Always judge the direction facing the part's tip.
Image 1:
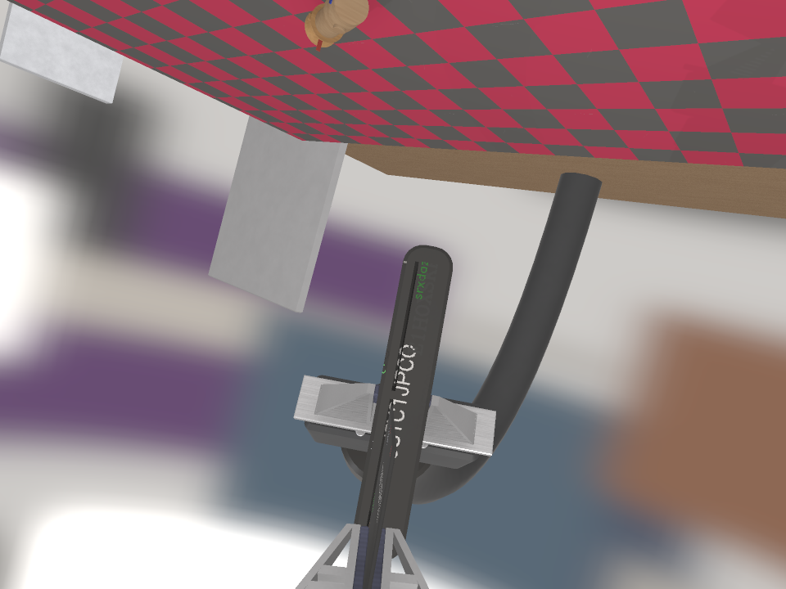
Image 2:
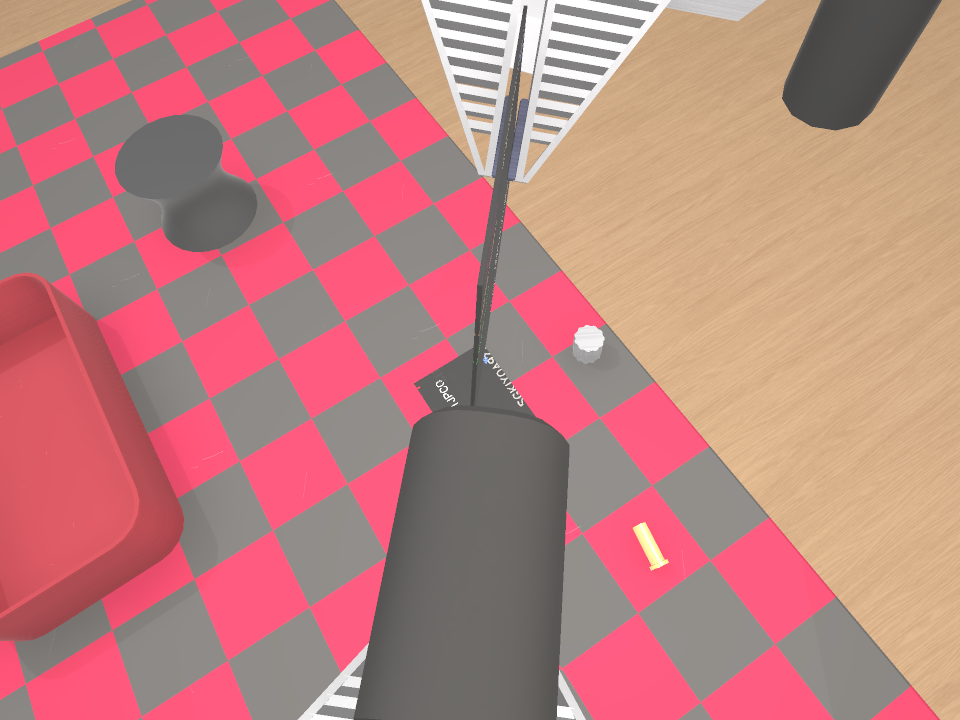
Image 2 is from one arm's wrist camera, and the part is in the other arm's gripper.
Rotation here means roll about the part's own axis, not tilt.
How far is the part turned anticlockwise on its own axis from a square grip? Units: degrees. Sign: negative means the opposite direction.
4

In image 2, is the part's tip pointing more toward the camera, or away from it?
Toward
